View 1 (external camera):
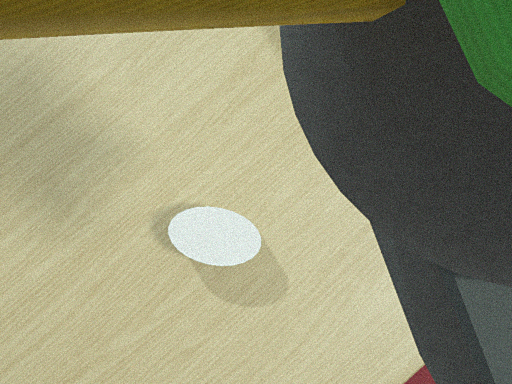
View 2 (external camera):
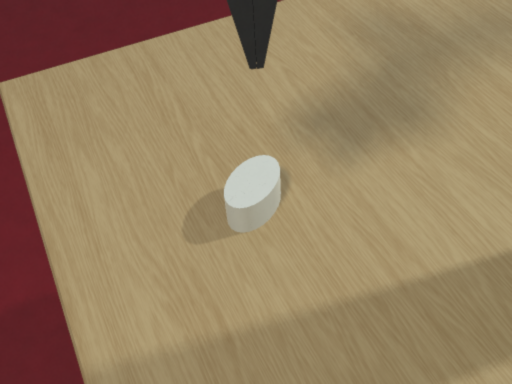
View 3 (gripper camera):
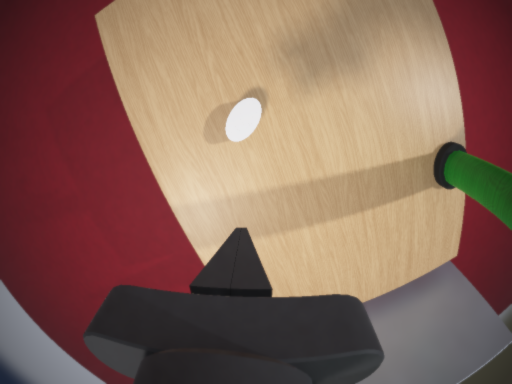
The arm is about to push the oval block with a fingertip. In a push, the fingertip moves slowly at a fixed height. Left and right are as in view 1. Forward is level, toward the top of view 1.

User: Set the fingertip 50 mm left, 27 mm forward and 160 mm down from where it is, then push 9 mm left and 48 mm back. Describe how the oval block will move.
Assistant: It slides along with almost no turn.
